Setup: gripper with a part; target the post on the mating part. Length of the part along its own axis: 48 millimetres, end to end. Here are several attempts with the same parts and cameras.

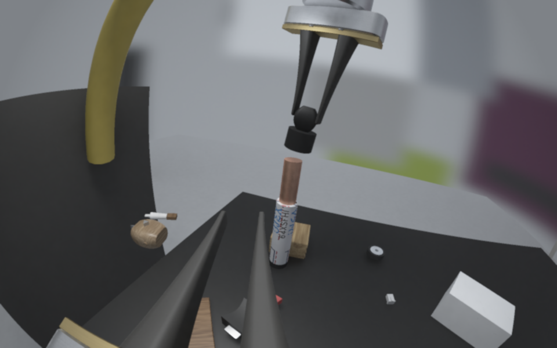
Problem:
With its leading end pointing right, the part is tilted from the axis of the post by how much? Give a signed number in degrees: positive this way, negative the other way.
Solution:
-8
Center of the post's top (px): [293, 159]
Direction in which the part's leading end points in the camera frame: [-0.23, 0.88, 0.40]

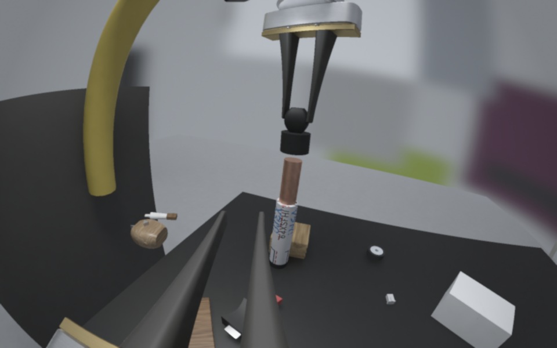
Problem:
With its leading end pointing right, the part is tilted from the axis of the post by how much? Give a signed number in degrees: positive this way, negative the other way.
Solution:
+3
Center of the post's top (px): [293, 159]
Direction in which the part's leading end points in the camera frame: [-0.07, 0.93, 0.35]

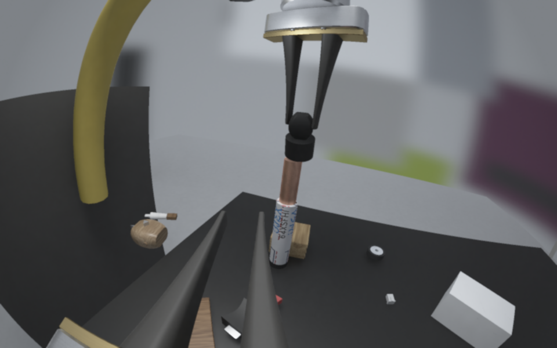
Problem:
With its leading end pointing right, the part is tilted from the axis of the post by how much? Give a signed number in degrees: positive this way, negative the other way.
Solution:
+3
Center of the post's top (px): [293, 159]
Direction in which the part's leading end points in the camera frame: [-0.02, 0.81, 0.59]

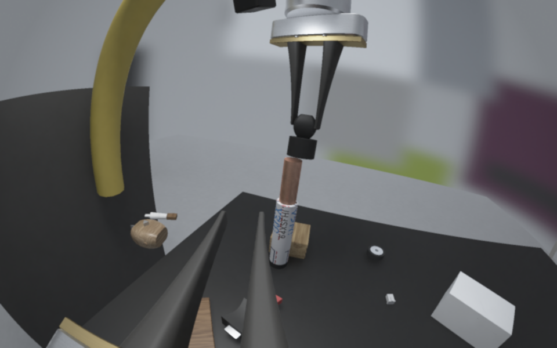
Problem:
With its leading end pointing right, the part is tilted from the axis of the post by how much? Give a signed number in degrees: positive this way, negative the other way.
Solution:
-1
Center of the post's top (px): [293, 159]
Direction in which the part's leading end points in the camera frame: [-0.14, 0.96, 0.23]

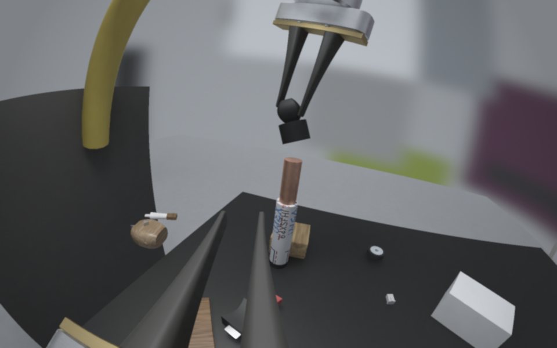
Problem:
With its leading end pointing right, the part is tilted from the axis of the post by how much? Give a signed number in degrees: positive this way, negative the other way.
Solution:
+20
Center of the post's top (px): [293, 159]
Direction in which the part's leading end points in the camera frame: [0.22, 0.97, 0.13]

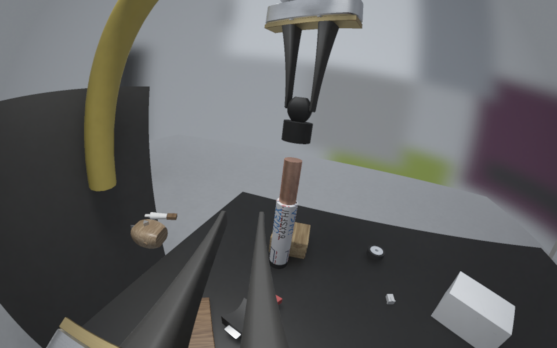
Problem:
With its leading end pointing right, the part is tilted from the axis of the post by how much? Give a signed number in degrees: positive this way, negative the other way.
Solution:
0
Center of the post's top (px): [293, 159]
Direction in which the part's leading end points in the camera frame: [-0.11, 0.94, 0.33]

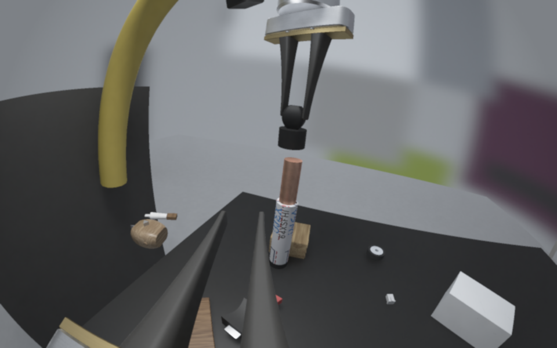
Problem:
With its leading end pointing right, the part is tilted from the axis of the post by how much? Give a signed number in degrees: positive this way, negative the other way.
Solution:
+1
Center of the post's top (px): [293, 159]
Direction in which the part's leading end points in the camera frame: [-0.08, 0.92, 0.38]

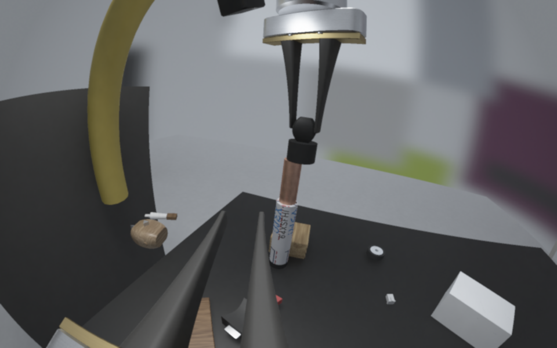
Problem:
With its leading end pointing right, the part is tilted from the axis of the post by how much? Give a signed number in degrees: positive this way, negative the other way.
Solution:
0
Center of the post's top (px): [293, 159]
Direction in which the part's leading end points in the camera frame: [-0.10, 0.94, 0.33]
